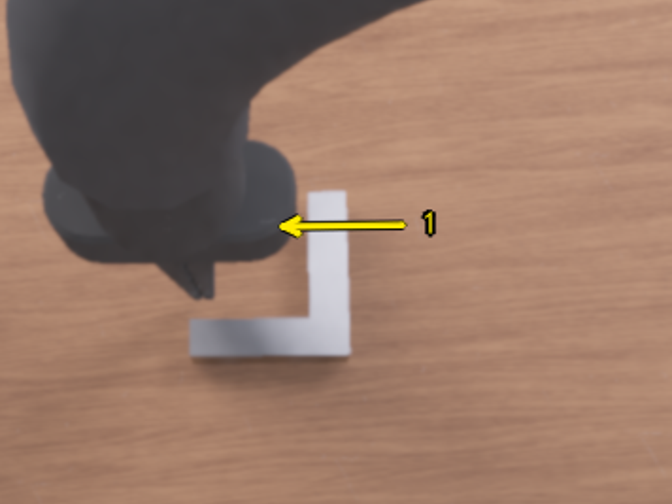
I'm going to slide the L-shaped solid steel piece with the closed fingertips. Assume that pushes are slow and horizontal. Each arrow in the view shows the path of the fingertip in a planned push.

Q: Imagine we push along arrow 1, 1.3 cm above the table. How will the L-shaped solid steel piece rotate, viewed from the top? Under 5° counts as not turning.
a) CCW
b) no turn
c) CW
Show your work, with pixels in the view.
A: The push goes from [402, 224] to [283, 226].
In the view, it goes mostly left.
The center of mass is at [296, 303].
The push's line passes above the center of mass.
Pushing left, above the center of mass, turns it counterclockwise.
Answer: a
